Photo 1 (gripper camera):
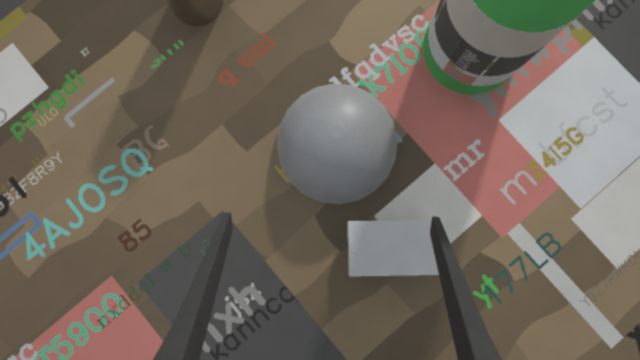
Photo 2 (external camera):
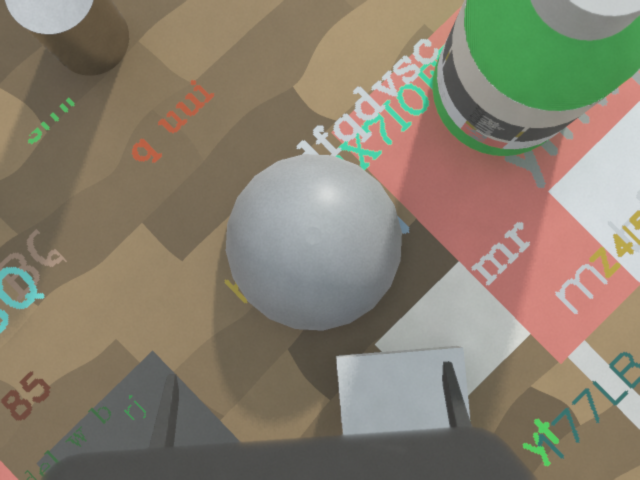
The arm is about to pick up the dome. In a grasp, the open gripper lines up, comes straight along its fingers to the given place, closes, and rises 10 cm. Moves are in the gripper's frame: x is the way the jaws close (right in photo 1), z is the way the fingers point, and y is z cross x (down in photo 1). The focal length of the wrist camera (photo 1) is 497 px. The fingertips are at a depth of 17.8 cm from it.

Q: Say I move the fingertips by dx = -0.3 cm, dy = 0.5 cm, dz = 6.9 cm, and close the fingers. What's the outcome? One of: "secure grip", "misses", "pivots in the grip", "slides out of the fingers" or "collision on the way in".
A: secure grip

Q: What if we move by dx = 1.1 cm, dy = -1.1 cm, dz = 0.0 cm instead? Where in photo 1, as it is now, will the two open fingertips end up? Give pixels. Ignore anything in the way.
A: (260, 195) and (466, 199)

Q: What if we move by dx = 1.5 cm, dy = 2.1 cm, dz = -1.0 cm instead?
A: (272, 282) and (468, 286)

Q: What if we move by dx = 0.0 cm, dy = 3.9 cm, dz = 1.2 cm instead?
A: (245, 275) and (414, 279)

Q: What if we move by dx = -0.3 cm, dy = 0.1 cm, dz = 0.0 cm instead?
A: (225, 223) and (423, 227)
